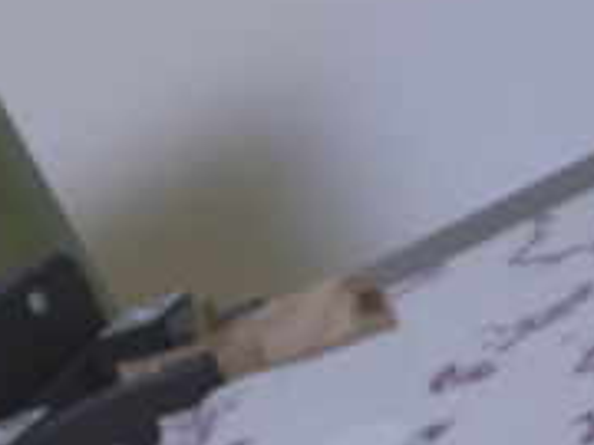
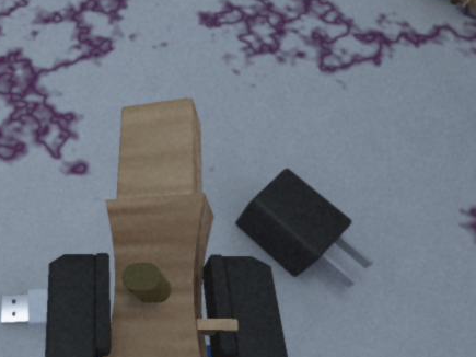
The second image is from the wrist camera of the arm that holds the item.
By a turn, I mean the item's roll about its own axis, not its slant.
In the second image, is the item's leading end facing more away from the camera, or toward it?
away

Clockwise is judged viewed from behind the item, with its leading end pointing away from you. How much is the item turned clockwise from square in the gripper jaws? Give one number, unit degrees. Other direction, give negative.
-21
